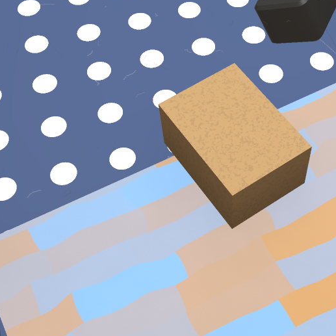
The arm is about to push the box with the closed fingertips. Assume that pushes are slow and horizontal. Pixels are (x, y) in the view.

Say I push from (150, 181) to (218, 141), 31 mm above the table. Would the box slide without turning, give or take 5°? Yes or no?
Yes
